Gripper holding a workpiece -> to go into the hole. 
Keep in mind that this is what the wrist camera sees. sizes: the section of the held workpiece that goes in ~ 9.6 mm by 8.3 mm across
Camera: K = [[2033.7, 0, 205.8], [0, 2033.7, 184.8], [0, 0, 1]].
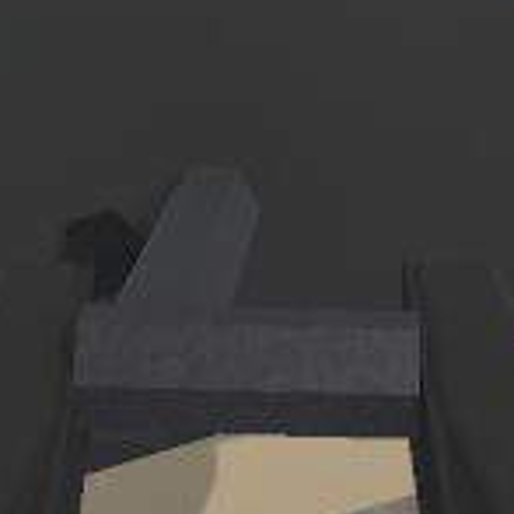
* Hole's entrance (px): (103, 257)
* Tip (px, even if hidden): (214, 205)
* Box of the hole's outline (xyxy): [58, 214, 147, 299]
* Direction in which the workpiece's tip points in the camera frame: [0.09, -0.20, 0.98]
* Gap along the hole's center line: 2.8 mm
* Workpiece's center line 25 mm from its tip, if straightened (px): (207, 313)
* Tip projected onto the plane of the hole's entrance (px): (214, 195)
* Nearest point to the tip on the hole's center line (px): (100, 268)

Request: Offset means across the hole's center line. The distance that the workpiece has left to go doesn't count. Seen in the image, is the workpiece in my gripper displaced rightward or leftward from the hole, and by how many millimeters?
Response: Rightward, 10.6 mm

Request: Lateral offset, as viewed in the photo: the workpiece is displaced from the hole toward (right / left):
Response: Right

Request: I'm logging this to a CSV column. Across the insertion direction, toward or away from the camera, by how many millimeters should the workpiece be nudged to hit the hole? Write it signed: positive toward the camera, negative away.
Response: -8.6

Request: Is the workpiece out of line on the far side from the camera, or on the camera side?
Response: On the camera side, 8.6 mm.

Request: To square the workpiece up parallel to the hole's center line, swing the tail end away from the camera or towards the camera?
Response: Away

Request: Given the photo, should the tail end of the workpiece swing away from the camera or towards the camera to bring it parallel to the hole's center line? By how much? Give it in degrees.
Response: 10° away

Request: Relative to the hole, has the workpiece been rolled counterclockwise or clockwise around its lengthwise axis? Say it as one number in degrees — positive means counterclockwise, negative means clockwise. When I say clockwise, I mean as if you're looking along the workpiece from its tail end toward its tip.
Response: -19

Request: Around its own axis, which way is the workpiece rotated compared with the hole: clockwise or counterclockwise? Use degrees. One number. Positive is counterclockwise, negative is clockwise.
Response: -19
